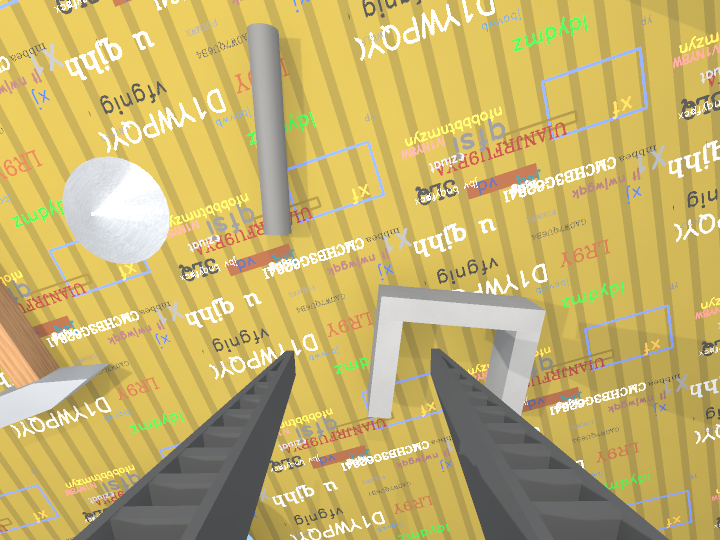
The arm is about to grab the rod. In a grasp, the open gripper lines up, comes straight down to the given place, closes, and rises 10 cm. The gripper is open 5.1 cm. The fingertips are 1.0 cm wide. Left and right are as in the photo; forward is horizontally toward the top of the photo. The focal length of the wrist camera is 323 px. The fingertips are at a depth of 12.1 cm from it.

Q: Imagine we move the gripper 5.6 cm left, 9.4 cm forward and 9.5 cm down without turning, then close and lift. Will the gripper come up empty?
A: No

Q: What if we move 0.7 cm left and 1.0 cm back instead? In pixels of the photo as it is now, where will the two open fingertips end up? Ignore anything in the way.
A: (278, 387) and (411, 385)

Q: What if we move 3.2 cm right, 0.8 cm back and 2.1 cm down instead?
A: (376, 355) and (491, 354)
